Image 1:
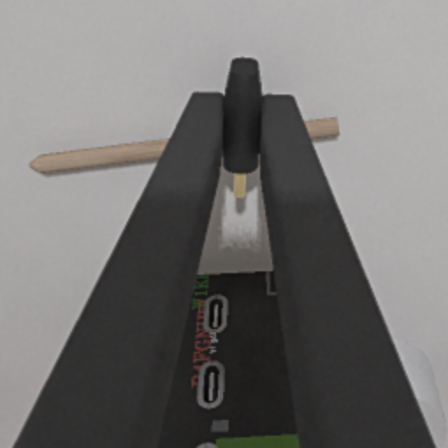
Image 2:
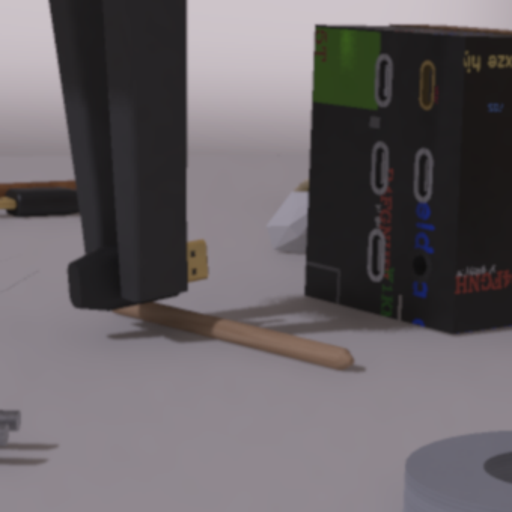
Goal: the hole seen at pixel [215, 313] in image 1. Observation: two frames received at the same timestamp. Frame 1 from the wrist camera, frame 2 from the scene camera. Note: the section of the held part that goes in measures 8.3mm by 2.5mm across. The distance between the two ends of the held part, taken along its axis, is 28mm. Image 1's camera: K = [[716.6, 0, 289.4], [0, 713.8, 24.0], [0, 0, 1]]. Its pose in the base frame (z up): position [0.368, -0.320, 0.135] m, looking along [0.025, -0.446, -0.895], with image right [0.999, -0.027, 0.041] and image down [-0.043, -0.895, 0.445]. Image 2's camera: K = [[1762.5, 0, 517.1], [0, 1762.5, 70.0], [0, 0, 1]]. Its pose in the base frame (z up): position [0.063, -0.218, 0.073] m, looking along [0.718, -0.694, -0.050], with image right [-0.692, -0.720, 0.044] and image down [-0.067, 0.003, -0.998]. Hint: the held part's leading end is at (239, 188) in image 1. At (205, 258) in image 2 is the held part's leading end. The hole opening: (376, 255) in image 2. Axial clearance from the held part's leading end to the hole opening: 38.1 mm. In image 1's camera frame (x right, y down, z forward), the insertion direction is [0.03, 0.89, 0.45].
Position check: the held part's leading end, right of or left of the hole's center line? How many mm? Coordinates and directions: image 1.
right, 7.8 mm
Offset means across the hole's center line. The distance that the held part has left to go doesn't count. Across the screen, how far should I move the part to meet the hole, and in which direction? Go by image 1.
7.8 mm to the left
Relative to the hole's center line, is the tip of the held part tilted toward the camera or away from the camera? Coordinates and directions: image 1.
toward
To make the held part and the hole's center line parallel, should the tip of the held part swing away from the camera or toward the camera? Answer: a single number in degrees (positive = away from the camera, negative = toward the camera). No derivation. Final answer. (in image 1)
6
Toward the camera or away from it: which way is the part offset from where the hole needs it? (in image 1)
Toward
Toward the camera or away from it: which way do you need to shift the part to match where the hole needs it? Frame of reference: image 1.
Away
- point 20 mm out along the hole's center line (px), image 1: (209, 250)
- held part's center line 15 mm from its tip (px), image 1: (242, 125)
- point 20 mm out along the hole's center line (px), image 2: (301, 262)
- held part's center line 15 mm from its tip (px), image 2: (137, 272)
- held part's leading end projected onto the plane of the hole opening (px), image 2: (353, 245)
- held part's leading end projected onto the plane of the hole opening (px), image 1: (249, 315)
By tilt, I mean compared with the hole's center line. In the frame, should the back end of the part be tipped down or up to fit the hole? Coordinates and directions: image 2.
up
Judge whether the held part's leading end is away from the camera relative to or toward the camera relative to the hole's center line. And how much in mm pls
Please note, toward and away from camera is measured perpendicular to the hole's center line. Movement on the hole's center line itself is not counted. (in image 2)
away, 7.6 mm
